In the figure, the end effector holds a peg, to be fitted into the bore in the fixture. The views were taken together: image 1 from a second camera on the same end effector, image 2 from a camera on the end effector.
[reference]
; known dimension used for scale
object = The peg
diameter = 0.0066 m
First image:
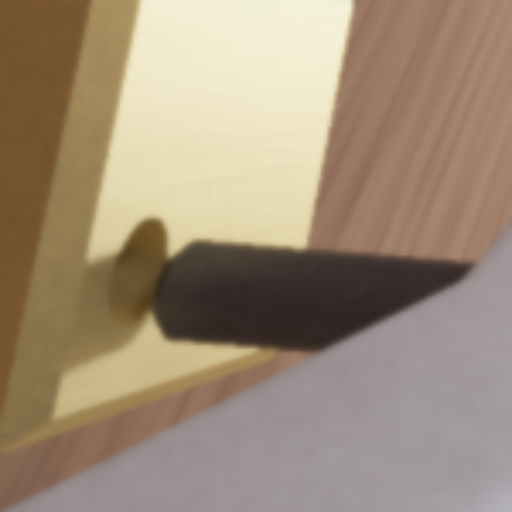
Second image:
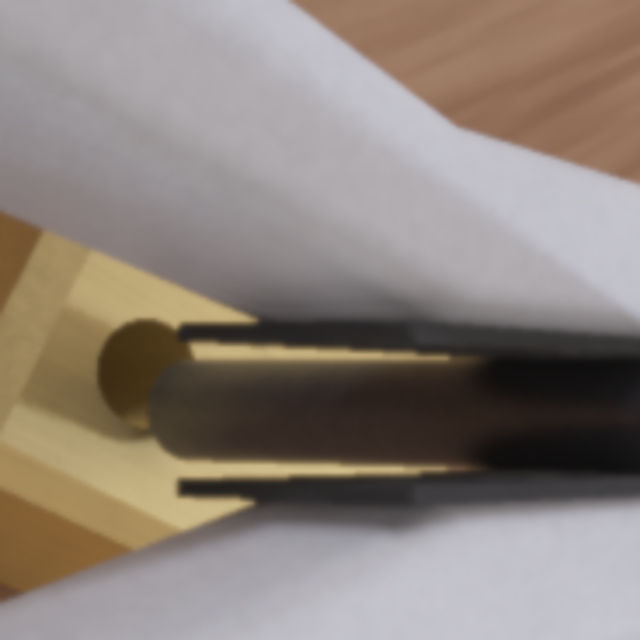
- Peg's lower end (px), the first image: (173, 288)
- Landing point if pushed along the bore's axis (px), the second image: (173, 410)
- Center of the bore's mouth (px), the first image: (139, 270)
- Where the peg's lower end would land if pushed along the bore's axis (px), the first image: (156, 287)
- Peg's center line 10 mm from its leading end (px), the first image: (329, 301)
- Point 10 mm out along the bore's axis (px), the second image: (266, 372)
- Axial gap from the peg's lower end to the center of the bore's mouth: 1.1 mm
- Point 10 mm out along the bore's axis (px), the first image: (300, 284)

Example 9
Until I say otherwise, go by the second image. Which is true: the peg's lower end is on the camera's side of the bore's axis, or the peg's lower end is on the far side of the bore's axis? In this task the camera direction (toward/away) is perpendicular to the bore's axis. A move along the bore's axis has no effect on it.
Far side

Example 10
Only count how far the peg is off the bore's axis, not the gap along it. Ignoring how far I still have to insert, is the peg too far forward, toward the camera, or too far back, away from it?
It's too far back.
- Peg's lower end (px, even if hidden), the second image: (185, 410)
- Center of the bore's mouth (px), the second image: (148, 372)
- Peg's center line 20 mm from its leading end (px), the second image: (429, 413)
